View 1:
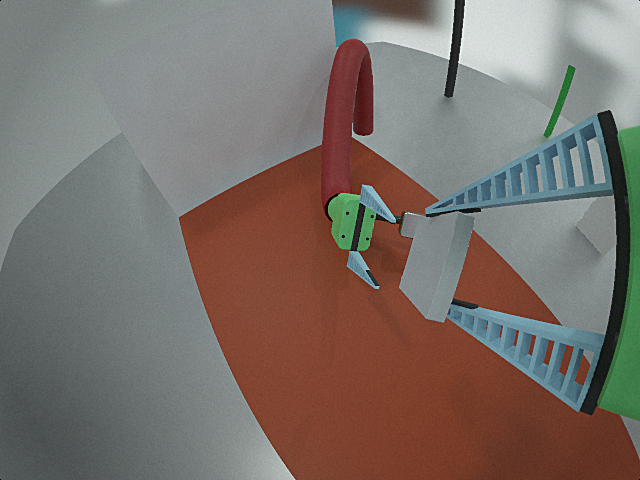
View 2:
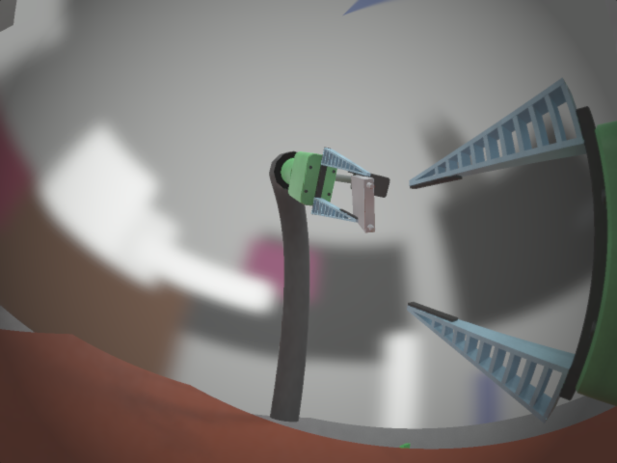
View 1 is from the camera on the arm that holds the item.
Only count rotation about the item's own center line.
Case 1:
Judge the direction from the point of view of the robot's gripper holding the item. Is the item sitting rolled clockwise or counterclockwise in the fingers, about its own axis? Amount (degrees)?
clockwise, 16°
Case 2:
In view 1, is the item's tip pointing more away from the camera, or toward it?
away
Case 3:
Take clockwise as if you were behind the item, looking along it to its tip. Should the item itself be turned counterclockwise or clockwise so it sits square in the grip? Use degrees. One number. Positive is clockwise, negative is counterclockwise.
-16
